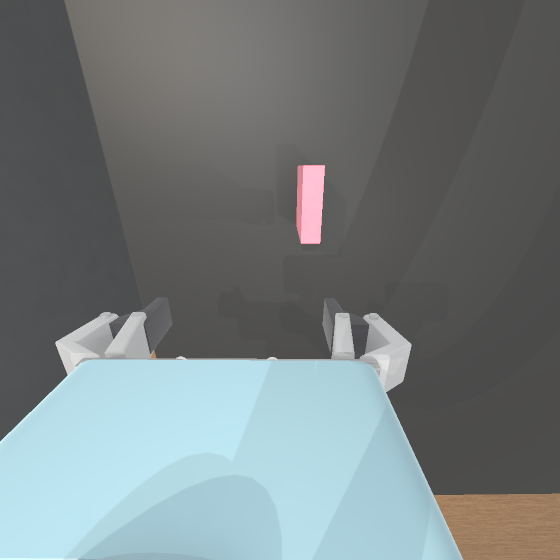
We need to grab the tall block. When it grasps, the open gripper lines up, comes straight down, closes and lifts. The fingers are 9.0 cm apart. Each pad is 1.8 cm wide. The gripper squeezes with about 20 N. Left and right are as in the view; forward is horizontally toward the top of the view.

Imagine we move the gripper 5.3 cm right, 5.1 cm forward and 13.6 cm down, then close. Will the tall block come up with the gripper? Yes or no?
Yes

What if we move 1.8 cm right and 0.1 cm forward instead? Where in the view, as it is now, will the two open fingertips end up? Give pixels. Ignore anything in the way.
(199, 310) and (353, 310)

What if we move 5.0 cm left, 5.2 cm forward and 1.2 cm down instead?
(74, 218) and (236, 218)

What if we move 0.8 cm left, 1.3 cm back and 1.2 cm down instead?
(167, 319) and (306, 320)

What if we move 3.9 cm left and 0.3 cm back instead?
(105, 315) and (257, 316)

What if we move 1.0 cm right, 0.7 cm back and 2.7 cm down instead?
(201, 301) and (331, 301)

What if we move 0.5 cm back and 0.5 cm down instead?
(174, 313) and (321, 314)

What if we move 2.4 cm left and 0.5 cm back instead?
(131, 318) and (282, 319)

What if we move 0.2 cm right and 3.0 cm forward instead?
(164, 262) and (330, 262)
